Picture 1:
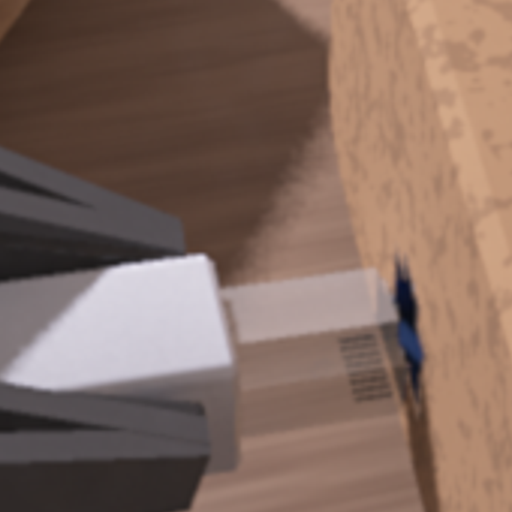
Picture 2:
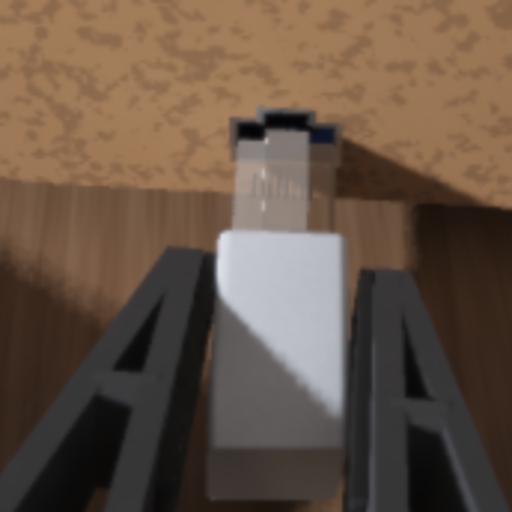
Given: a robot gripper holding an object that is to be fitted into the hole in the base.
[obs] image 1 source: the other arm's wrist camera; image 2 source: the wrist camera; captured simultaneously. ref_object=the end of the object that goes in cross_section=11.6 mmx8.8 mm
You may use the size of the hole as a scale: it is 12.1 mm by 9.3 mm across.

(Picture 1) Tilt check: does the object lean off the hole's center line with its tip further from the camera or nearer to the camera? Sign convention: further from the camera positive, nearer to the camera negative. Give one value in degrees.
1
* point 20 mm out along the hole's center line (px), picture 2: (272,285)
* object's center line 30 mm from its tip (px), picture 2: (277,389)
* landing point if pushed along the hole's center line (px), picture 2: (285,147)
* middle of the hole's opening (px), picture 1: (407,332)
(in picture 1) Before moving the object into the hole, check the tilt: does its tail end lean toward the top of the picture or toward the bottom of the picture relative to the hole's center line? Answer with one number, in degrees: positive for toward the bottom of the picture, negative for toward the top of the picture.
3
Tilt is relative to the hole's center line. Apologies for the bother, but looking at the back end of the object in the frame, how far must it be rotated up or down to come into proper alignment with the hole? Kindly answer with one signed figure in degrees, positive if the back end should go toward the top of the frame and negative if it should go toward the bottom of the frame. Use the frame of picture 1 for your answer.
+3°
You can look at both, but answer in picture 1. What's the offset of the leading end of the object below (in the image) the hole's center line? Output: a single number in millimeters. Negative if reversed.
0.6
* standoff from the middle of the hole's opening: 1.5 mm
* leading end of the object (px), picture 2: (284,156)
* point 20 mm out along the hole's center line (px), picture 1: (185,352)
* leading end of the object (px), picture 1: (390,340)
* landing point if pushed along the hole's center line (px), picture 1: (407,338)
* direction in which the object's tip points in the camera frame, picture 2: [-0.05, -0.75, 0.66]
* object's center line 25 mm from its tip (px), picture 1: (114,380)
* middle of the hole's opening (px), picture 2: (285,142)
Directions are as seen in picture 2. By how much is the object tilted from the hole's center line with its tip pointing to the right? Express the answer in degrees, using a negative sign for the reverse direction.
-3
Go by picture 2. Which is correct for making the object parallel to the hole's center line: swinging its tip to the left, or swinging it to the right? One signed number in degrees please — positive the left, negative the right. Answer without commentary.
-3
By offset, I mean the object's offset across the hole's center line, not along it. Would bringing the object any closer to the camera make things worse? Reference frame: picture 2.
No
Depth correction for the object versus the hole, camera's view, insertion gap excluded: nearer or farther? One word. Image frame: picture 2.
nearer
